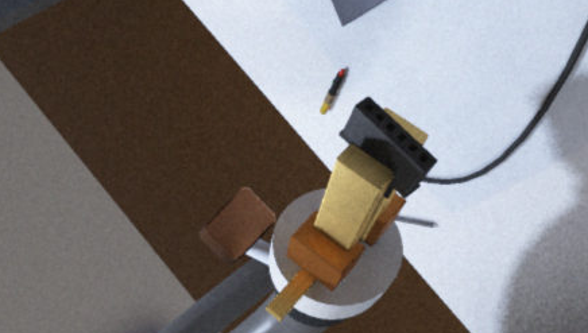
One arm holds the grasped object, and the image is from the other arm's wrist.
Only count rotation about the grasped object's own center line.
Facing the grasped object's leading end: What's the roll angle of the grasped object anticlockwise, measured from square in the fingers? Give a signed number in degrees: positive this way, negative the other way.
-8
